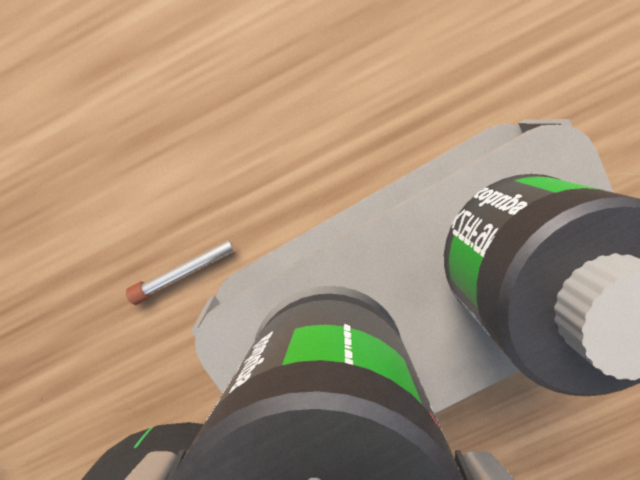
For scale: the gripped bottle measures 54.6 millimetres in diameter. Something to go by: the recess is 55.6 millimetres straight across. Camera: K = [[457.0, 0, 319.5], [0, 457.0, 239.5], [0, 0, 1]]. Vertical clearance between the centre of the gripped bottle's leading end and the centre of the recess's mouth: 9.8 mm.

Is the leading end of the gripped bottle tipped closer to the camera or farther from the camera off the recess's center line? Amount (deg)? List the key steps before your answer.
If it were straight, the gripped bottle would be seen about 31° from end-on
It's seen about 21° from end-on
Its rear end leans 31 - 21 = 10° closer to the camera, so its leading end points farther from the camera
Final answer: farther, 10°
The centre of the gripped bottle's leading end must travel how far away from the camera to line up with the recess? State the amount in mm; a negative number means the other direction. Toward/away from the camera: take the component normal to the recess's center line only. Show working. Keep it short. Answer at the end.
Leading end at (329, 369), recess at (328, 356)
Gap along the axis ≈ 9.8 mm
Pushed straight in, it lands at (328, 355)
Its miss has a component of 1.1 px closer to the camera
Scale that way ≈ 2.44 px/mm
Offset = 1.1 / 2.44 = 0.5 mm
Final answer: 0.5
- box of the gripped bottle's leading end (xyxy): [258, 298, 401, 438]
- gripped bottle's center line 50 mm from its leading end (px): (324, 445)
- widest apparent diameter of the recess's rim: 150 px
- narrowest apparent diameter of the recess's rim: 135 px
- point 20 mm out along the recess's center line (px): (330, 387)
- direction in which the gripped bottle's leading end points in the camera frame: [0.05, -0.08, 1.00]
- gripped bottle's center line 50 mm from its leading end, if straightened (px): (339, 477)
